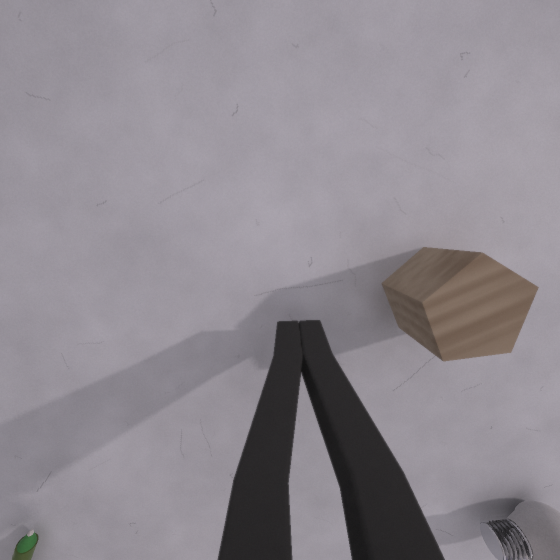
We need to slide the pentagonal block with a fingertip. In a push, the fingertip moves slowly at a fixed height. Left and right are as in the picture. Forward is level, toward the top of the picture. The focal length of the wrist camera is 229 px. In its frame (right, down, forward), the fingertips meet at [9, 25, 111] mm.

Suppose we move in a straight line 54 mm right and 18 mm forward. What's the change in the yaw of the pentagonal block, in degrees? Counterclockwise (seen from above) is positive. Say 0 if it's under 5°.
-7
